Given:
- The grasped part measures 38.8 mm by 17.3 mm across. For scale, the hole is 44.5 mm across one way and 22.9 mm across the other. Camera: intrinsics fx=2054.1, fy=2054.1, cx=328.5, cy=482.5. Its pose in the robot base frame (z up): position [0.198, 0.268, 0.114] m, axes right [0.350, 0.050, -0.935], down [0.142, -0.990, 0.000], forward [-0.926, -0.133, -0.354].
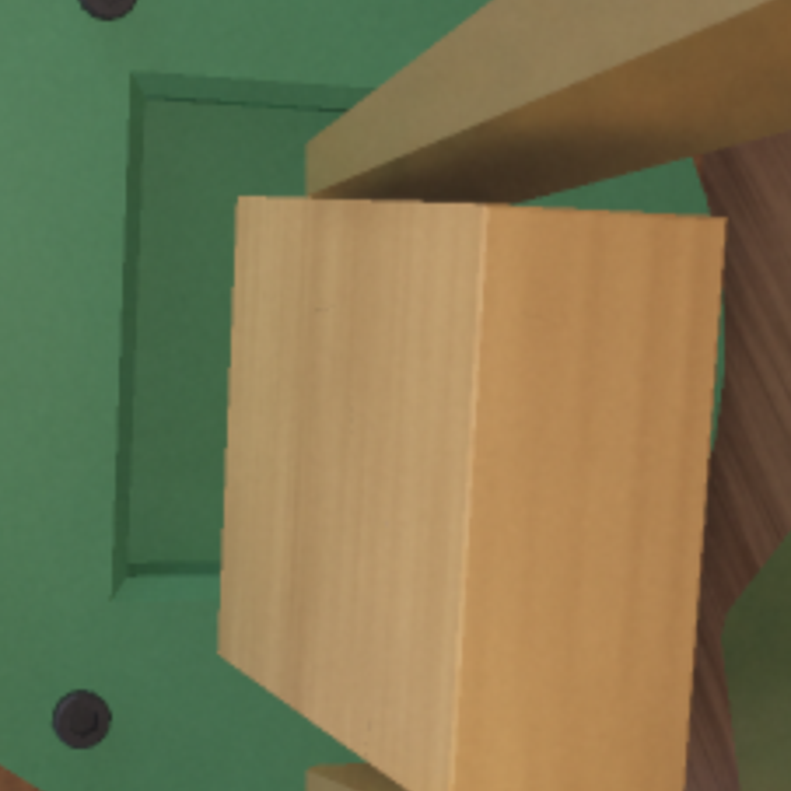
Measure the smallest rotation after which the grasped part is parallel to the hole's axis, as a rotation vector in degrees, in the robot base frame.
[0, 0, 0]
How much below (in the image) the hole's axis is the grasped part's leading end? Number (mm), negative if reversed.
5.7
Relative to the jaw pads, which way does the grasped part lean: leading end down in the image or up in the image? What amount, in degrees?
Up, 8 degrees
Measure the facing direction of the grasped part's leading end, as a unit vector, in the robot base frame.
[-1.00, 0.00, 0.00]
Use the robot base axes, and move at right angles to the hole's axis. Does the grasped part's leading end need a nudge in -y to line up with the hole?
No
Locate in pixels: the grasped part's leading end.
(322, 428)
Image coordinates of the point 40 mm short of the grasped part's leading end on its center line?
(528, 496)
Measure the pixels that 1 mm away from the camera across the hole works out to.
10.1
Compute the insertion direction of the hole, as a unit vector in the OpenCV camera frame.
[-0.35, -0.14, 0.93]
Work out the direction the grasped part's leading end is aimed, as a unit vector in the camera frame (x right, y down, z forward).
[-0.35, -0.14, 0.93]
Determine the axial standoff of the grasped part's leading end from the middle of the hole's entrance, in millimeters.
17.5 mm
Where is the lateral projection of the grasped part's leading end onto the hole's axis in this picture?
(326, 360)
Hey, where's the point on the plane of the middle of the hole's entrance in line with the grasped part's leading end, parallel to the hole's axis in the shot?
(257, 406)
